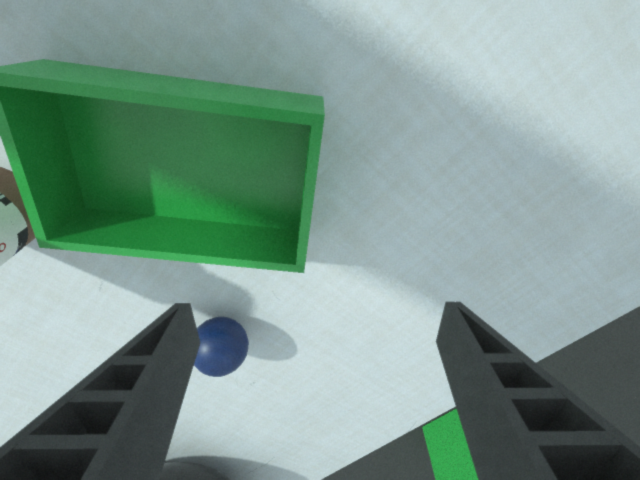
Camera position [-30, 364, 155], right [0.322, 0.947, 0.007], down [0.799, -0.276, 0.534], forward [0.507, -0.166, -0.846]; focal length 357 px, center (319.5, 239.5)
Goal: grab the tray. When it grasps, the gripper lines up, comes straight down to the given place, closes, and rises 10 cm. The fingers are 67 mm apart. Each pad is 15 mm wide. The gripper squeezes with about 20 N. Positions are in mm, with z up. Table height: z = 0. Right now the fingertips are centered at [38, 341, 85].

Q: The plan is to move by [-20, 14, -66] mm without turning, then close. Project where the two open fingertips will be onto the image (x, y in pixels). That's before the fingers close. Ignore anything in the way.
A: [249, 159] and [419, 159]

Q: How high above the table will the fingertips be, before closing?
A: 19 mm

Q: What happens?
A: It's held firmly, and lifts cleanly.

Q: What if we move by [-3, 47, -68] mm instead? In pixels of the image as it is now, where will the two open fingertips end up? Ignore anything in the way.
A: [342, 169] and [506, 169]

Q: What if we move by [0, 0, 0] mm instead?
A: [197, 322] and [441, 321]

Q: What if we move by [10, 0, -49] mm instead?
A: [242, 252] and [409, 251]

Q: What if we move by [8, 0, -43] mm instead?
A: [238, 256] and [410, 255]

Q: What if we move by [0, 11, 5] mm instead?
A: [229, 327] and [490, 325]

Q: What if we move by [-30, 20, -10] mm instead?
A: [217, 191] and [491, 190]

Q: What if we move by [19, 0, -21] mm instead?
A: [240, 318] and [431, 317]

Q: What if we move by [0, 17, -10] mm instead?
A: [259, 284] and [491, 283]
